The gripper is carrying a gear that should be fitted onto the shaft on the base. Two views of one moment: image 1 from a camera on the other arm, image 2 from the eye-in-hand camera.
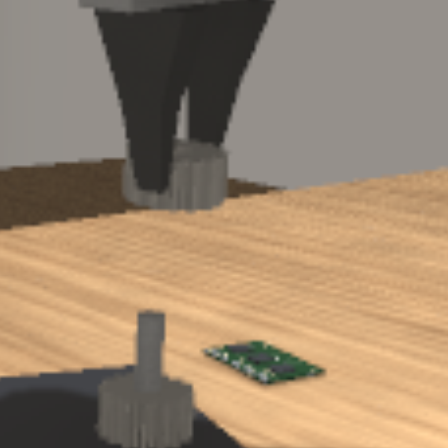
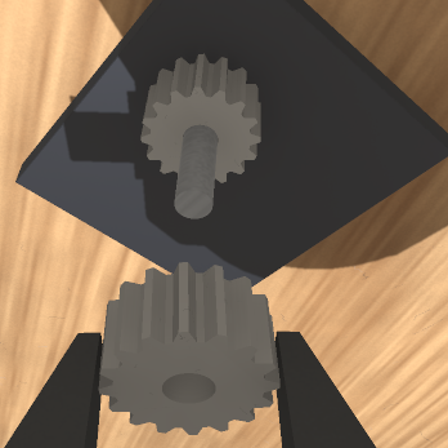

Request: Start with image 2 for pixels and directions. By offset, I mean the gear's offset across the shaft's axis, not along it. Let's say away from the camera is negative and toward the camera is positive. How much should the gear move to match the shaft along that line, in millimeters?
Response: -6 mm
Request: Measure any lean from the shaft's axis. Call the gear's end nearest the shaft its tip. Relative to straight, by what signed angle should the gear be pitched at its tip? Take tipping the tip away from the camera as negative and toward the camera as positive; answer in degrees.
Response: +3.2°
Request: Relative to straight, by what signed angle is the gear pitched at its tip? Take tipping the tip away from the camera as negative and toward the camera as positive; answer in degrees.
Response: -3.2°
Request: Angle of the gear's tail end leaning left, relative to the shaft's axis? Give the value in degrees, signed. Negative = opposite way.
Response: -4.5
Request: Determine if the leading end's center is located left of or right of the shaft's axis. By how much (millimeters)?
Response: Right, 1 mm
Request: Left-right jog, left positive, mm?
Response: 1 mm
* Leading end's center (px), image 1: [173, 198]
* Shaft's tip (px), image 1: [151, 314]
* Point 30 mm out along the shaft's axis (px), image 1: [157, 220]
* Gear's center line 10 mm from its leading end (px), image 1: [176, 166]
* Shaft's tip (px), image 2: [193, 204]
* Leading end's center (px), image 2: [188, 320]
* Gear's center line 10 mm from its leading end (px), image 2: [188, 364]
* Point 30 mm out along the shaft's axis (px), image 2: [182, 306]
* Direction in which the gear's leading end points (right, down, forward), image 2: [0.00, -0.72, 0.69]
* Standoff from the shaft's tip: 38 mm
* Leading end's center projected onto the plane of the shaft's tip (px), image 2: [201, 185]
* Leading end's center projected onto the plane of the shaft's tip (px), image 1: [166, 319]
